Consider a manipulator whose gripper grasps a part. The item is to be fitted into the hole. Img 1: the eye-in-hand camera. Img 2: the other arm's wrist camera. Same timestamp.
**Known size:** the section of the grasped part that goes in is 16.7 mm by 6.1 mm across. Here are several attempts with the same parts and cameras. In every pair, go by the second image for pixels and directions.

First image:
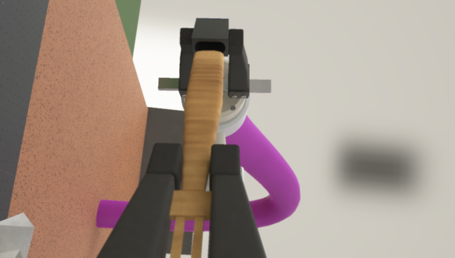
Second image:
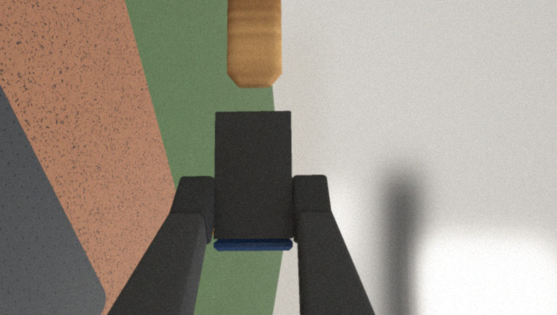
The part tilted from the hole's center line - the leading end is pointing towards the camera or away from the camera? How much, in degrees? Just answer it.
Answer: 0°
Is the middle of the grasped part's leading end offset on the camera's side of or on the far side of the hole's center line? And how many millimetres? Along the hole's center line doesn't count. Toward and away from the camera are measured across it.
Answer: 0.0 mm
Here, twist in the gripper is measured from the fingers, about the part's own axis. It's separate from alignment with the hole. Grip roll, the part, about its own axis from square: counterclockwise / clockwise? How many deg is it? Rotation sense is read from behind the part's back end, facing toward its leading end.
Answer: 0°
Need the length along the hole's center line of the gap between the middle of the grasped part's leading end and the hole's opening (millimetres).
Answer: 9.0

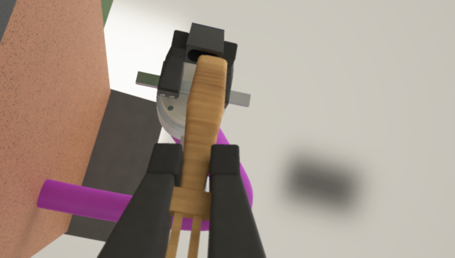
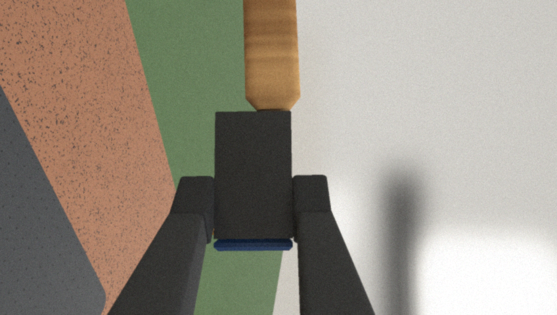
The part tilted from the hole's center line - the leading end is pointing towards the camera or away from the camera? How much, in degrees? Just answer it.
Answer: 2° towards
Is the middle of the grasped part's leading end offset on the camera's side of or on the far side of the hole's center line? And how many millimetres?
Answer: 0.6 mm to the far side
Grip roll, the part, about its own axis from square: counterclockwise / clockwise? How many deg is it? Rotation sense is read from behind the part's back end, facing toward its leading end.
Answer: 10° clockwise
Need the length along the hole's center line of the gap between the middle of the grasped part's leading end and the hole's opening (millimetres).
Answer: 1.7

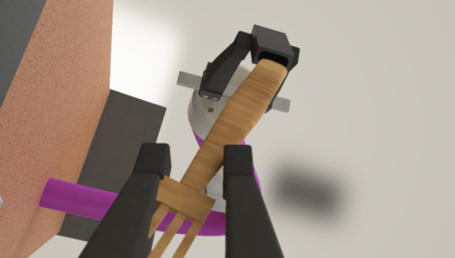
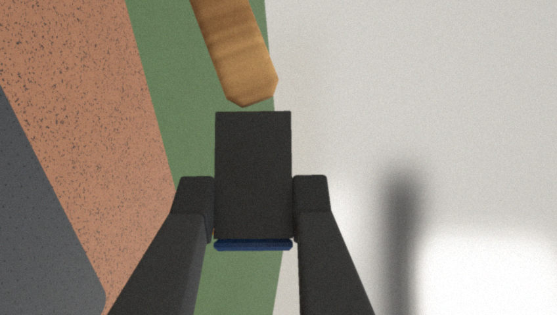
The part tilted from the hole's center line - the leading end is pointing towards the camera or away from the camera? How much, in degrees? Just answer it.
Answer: 2° away
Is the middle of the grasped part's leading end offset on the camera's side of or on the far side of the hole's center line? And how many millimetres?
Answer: 1.4 mm to the camera's side
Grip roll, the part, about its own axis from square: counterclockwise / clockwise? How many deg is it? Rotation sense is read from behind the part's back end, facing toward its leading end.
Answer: 14° clockwise
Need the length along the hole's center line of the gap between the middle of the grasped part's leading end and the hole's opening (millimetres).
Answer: 3.9

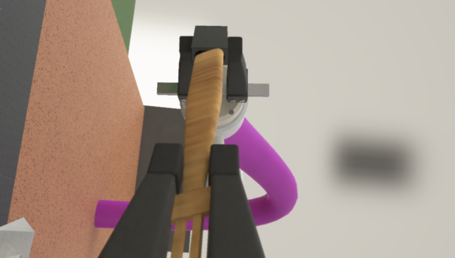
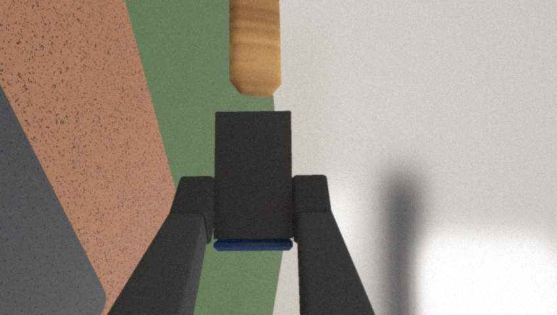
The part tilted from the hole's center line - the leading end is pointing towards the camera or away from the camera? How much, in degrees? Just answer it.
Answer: 1° towards
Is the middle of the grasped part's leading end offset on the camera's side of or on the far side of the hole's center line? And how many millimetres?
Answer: 5.2 mm to the far side
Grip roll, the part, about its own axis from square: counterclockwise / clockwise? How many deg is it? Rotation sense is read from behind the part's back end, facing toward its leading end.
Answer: 21° counterclockwise
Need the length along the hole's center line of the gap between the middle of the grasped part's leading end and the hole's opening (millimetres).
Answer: 7.9

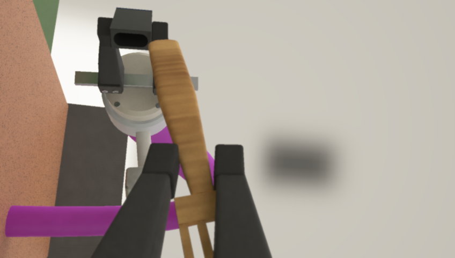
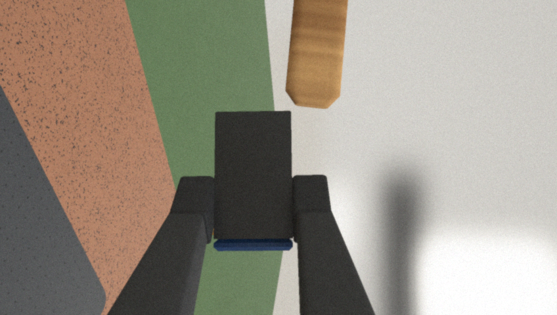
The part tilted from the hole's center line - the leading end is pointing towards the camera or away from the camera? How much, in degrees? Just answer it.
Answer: 3° away
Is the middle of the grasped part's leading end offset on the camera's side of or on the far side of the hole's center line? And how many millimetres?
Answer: 0.6 mm to the far side
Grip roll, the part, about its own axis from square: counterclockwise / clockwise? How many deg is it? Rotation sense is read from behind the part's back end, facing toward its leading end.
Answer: 1° clockwise
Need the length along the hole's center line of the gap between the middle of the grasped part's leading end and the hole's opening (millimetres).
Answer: 2.8
